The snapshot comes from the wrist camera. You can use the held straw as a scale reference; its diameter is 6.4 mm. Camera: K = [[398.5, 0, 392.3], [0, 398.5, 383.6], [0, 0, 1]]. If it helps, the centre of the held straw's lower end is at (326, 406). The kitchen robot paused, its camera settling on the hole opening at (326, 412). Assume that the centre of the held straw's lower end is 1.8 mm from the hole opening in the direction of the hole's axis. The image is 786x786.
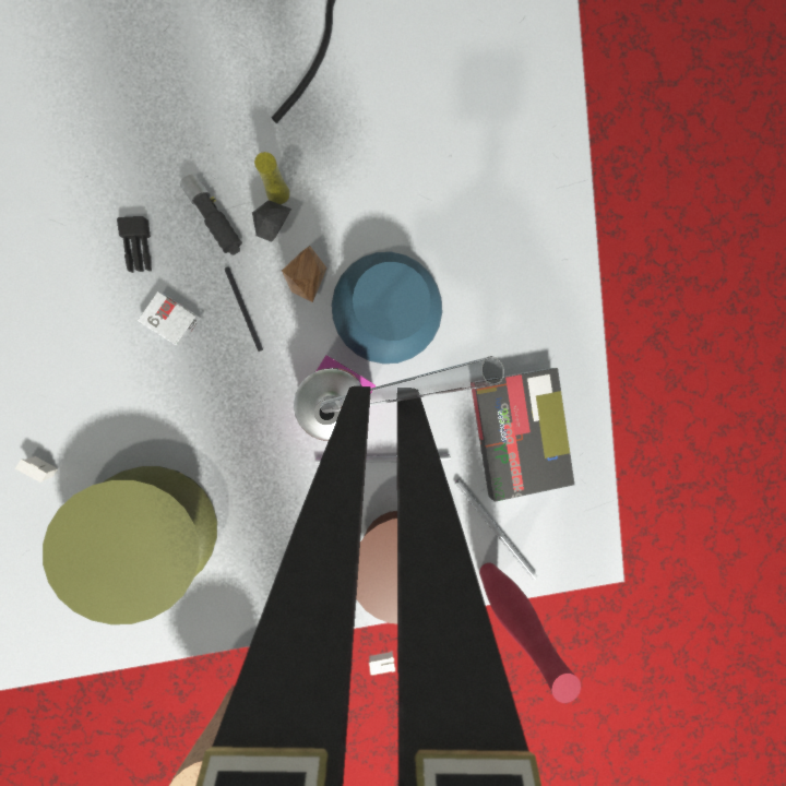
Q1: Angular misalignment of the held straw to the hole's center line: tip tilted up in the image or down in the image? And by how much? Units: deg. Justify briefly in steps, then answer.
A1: Tip at (326, 406)
50 mm back along its center line: (363, 398)
If it were straight, that would be at (318, 420)
The difference has a component of 20.0 px up in the image
At about 2.63 px/mm, that's 20.0 / 2.63 = 7.6 mm
Its rear end leans asin(7.6 / 50) = 9° that way, so its tip points down in the image
Final answer: 9° down
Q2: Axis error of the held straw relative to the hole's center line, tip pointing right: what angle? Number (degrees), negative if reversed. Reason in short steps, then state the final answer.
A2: Tip at (326, 406)
50 mm back along its center line: (363, 398)
If it were straight, that would be at (318, 420)
The difference has a component of 45.5 px right
At about 2.66 px/mm, that's 45.5 / 2.66 = 17.1 mm
Its rear end leans asin(17.1 / 50) = 20° that way, so its tip points left
Final answer: -20
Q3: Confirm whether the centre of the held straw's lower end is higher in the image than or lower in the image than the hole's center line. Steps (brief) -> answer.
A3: Tip at (326, 406), hole at (326, 412)
Gap along the axis ≈ 1.8 mm
Pushed straight in, it lands at (326, 406)
Its miss has a component of 6.4 px up in the image
Scale that way ≈ 1.98 px/mm
Offset = 6.4 / 1.98 = 3.2 mm
Final answer: higher
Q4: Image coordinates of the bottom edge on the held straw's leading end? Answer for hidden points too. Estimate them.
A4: (326, 413)
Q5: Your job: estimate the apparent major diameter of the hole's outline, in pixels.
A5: 16
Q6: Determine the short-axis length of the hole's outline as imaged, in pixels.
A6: 15
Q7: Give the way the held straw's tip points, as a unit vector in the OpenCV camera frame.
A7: [-0.44, 0.11, 0.89]
